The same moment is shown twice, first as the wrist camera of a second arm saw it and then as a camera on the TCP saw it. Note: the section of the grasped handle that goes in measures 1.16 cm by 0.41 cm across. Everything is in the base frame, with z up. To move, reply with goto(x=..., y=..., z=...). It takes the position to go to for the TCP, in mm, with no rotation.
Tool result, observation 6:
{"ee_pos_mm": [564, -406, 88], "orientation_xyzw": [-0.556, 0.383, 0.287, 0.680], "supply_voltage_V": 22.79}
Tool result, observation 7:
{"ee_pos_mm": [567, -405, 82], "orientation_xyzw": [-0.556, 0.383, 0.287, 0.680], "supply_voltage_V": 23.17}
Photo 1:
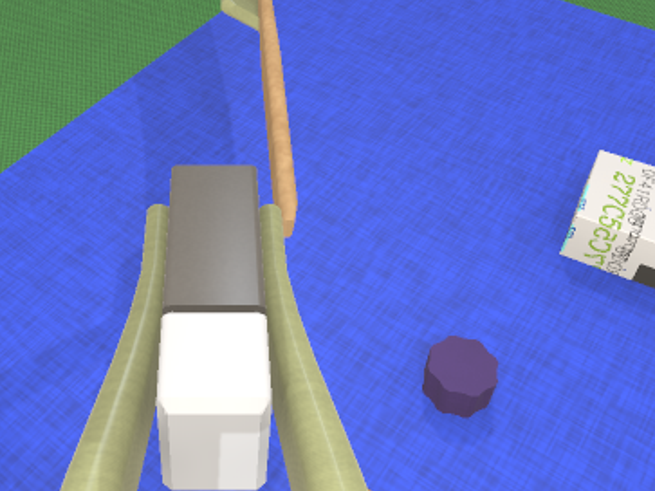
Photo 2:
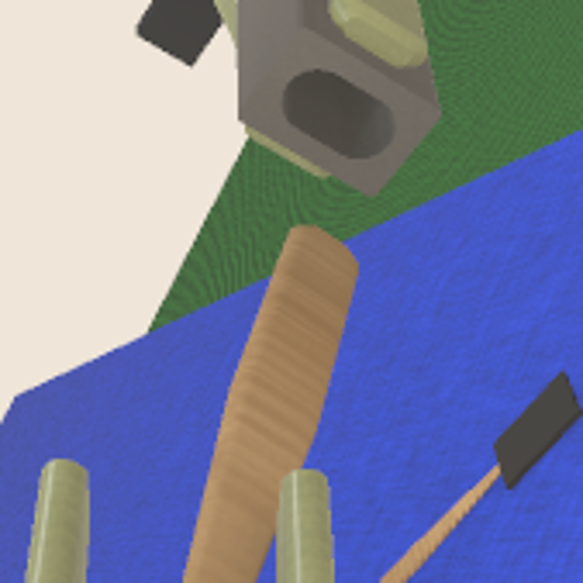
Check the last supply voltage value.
23.17 V
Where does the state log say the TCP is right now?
[567, -405, 82]
